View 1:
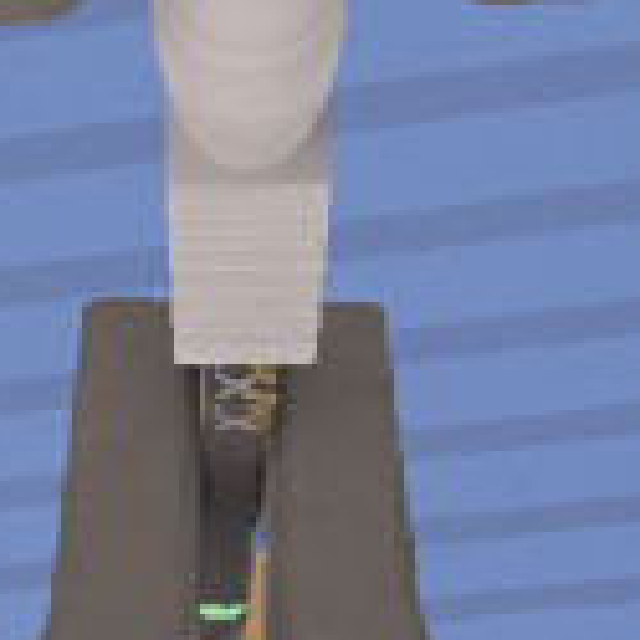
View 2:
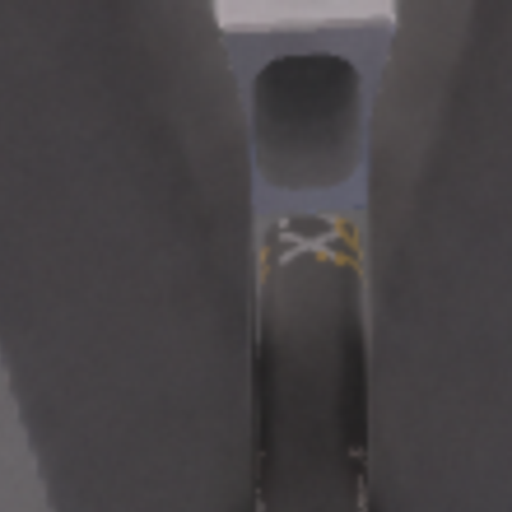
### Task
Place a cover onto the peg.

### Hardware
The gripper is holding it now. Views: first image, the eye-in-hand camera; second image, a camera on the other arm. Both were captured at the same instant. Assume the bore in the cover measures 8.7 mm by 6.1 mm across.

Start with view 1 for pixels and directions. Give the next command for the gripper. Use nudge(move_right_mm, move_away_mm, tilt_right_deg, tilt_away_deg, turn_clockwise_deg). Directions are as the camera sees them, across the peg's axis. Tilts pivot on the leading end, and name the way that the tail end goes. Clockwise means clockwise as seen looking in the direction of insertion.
nudge(0.2, 1.3, 2, 5, 0)

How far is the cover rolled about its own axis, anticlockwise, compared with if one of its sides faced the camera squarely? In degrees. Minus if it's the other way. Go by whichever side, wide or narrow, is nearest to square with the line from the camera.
2
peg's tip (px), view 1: [239, 360]
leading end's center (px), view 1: [244, 286]
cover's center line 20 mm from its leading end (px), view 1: [246, 122]
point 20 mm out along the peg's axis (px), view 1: [255, 197]
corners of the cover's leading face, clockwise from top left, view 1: [174, 210], [312, 209], [316, 365], [174, 366]
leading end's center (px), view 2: [307, 124]
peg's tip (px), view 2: [313, 281]
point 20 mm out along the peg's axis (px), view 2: [313, 52]
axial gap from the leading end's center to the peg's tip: 11.5 mm
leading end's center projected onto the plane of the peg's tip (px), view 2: [307, 261]
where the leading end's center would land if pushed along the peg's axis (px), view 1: [235, 375]

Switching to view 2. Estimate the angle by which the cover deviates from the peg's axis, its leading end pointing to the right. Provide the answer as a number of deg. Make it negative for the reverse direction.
3
